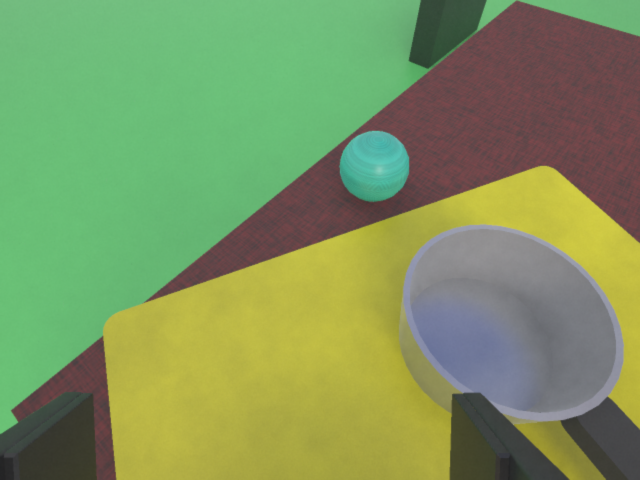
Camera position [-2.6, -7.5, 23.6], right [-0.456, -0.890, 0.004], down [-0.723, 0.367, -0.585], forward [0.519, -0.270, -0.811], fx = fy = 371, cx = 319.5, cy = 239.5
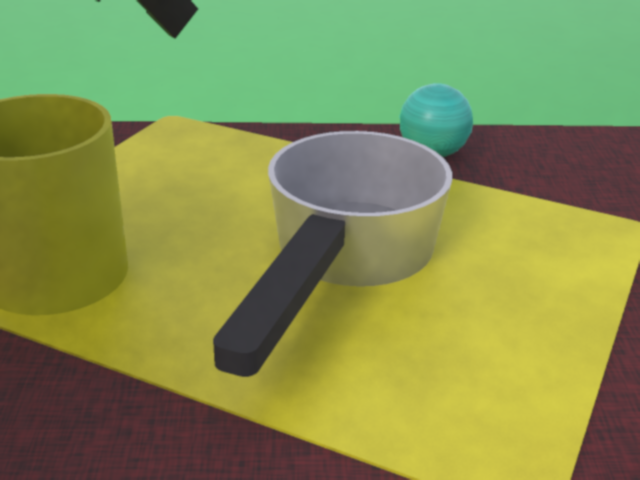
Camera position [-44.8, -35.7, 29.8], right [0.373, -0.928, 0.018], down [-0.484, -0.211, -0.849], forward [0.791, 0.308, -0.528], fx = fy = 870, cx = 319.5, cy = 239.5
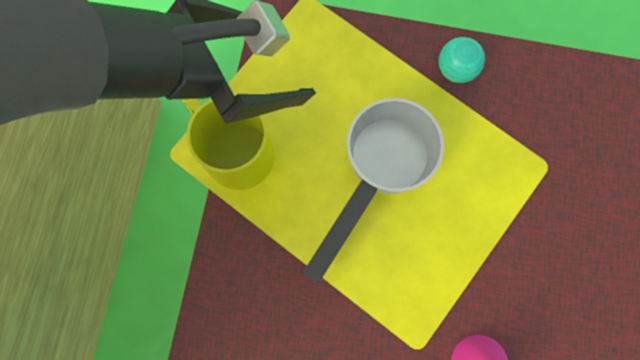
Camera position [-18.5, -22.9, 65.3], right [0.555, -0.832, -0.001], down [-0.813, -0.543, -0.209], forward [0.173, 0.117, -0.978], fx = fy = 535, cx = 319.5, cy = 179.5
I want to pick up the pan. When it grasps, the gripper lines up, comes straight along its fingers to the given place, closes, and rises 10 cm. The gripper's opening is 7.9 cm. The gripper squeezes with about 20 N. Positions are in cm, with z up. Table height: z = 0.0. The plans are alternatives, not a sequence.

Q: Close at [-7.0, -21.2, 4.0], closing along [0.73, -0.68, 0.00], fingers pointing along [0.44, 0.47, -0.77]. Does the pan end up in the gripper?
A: No

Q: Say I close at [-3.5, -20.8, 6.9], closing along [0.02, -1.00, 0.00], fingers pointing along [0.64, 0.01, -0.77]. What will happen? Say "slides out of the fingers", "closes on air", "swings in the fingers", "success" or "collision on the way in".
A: closes on air
